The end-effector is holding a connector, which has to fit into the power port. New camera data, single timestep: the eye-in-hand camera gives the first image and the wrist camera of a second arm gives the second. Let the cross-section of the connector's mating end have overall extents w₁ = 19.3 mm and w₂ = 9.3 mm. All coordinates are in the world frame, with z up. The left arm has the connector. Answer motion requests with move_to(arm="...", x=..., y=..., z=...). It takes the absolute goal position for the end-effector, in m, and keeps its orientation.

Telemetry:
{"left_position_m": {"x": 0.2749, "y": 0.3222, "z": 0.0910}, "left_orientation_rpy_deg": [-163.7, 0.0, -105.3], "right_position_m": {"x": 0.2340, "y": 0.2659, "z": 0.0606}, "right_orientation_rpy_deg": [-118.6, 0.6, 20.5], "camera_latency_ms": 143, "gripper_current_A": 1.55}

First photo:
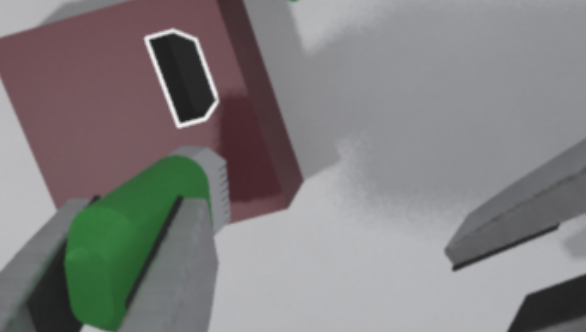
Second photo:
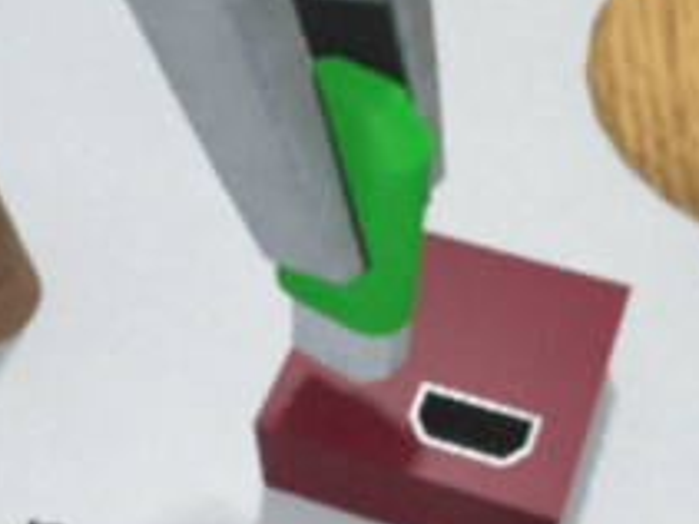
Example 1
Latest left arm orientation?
[-163.7, 0.0, -105.3]
